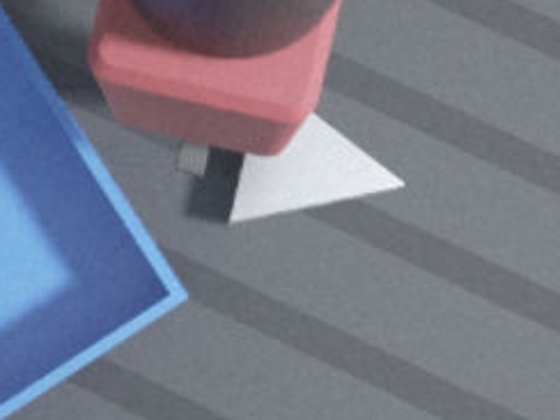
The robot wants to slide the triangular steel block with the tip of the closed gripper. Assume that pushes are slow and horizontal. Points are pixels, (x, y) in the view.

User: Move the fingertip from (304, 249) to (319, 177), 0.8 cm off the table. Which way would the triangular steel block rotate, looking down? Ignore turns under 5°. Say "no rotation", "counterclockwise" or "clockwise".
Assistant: counterclockwise

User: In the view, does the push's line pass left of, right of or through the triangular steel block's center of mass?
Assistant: Right of it

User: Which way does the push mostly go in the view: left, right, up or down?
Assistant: up
